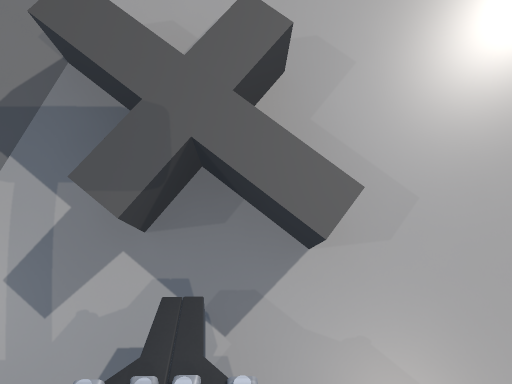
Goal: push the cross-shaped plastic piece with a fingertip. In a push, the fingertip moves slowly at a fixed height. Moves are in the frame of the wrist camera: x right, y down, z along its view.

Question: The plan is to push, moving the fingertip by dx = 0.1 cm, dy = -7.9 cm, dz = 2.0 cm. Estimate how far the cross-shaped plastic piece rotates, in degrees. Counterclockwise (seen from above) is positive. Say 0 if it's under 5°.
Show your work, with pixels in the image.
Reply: The push goes from (184, 307) to (197, 91).
In the image, it goes mostly up.
The center of mass is at (194, 115).
The push's line passes through the center of mass.
Pushing up, through the center of mass, slides it with almost no turn.
Answer: 0
